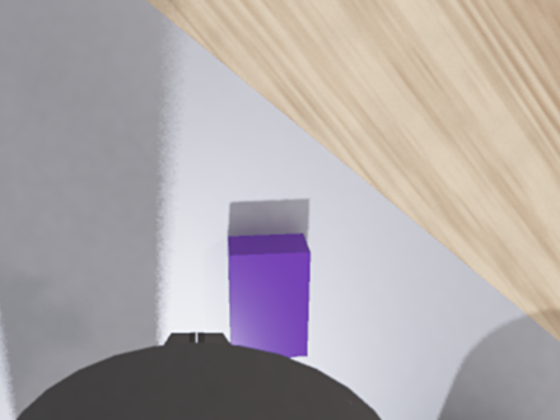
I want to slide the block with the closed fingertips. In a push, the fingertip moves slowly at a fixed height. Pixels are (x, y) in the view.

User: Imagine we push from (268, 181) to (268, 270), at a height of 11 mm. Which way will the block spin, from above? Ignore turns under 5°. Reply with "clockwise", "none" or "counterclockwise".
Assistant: none
